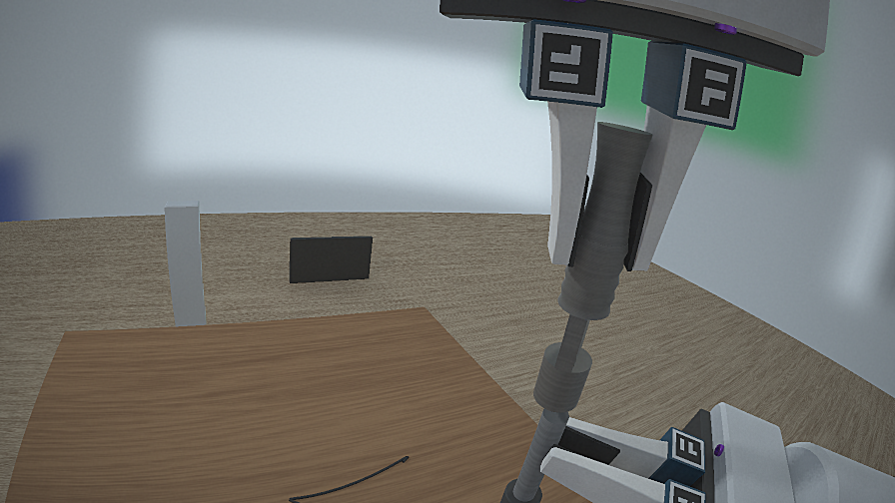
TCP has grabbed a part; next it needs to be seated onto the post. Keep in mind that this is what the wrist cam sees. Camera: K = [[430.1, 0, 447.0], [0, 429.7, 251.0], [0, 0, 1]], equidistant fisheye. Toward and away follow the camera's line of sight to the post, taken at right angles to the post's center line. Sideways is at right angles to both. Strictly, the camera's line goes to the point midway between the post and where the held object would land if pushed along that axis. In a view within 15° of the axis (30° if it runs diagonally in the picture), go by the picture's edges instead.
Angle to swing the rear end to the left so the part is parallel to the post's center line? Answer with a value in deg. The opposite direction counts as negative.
-0.8

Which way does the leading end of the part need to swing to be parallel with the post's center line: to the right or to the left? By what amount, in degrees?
left, 0.8 degrees

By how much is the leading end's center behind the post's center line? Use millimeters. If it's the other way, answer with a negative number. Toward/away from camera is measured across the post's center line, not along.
2.2

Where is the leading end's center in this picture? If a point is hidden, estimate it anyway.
[555, 397]

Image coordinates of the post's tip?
[556, 414]

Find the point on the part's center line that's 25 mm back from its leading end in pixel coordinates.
[575, 336]

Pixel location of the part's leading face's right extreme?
[577, 403]

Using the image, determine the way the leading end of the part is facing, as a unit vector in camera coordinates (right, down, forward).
[-0.10, 0.91, 0.41]

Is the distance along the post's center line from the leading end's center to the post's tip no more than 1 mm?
no

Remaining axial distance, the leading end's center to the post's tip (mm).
5.4 mm

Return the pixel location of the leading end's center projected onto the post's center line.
[560, 403]
